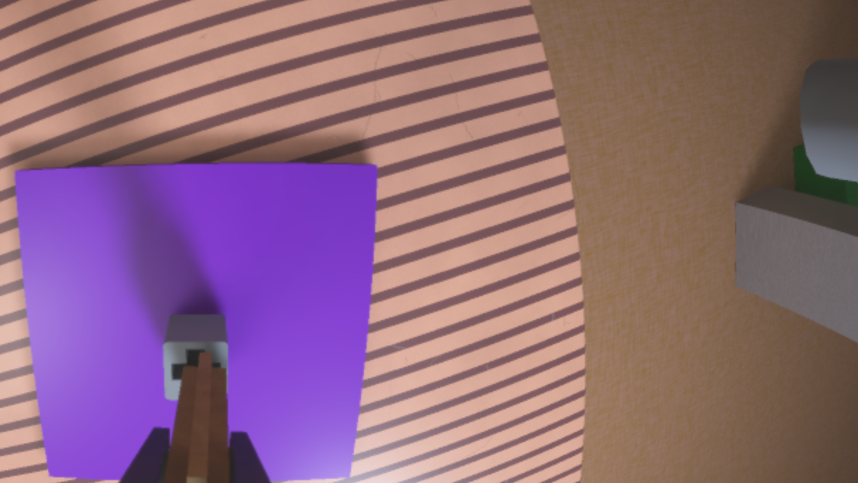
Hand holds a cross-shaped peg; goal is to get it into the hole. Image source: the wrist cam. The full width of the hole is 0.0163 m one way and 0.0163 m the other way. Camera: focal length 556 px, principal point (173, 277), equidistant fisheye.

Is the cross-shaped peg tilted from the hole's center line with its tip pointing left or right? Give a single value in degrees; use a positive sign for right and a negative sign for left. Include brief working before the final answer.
Tip at (204, 372)
50 mm back along its center line: (199, 448)
If it were straight, that would be at (202, 456)
The difference has a component of 3.8 px left
At about 3.99 px/mm, that's 3.8 / 3.99 = 1.0 mm
Its tail end leans asin(1.0 / 50) = 1° that way, so its tip points right
=> 1
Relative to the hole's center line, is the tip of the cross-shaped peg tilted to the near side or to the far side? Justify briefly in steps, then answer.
If it were straight, the cross-shaped peg would be seen about 25° from end-on
It's seen about 23° from end-on
Its tail end leans 25 - 23 = 2° to the near side, so its tip points to the far side
=> far side
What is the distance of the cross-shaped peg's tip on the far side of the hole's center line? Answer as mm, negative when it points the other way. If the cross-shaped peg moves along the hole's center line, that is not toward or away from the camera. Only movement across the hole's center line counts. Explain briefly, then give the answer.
Tip at (204, 372), hole at (195, 371)
Gap along the axis ≈ 0.5 mm
Pushed straight in, it lands at (204, 372)
Its miss has a component of 0.0 px to the far side
Scale that way ≈ 2.7 px/mm
Offset = 0.0 / 2.7 = 0.0 mm
=> 0.0
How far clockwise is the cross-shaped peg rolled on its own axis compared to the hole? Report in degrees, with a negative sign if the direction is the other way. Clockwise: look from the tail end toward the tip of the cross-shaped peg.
3
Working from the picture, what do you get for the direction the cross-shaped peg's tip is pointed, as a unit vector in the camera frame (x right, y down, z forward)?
[0.08, -0.22, 0.97]
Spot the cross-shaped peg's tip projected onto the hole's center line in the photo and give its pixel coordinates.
(195, 372)
